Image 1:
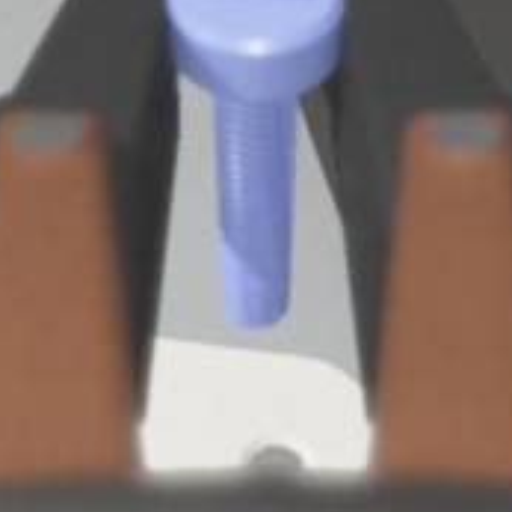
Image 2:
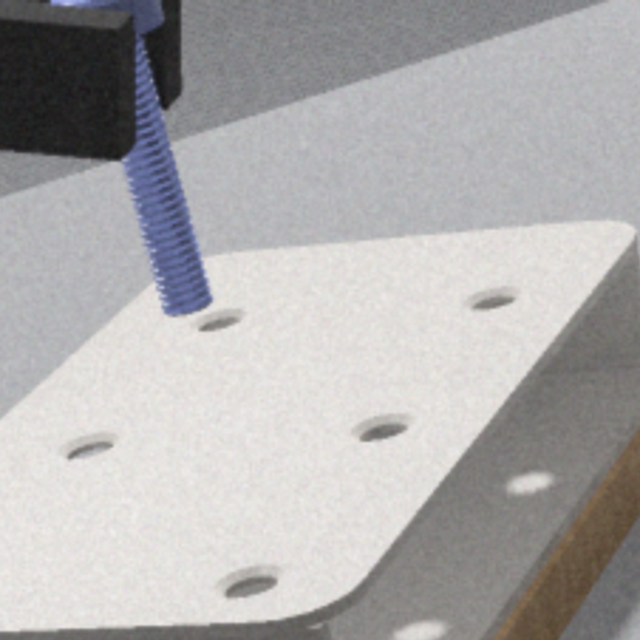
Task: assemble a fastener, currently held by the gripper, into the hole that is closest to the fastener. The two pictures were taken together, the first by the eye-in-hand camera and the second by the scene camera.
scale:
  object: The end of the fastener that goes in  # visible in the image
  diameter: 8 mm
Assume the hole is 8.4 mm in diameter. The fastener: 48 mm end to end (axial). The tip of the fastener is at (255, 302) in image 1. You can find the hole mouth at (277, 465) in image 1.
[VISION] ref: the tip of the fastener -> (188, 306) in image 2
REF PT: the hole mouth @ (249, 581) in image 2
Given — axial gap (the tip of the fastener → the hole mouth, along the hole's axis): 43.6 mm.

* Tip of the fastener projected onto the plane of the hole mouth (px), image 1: (256, 459)
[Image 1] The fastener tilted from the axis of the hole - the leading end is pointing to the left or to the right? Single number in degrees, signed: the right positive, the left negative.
0
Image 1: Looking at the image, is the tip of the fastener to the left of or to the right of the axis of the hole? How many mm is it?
3.3 mm left
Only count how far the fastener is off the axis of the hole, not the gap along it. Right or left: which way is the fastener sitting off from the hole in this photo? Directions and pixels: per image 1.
left
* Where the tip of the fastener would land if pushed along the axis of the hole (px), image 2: (261, 571)
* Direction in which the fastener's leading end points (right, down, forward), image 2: [0.20, 0.85, 0.49]
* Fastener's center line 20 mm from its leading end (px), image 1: (255, 195)
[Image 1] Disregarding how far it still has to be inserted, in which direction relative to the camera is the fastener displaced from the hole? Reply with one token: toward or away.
away
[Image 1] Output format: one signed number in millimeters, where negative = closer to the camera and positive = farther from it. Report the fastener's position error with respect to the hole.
1.1
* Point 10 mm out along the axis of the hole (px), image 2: (233, 522)
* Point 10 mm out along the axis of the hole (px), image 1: (279, 437)
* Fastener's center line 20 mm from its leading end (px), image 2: (152, 177)
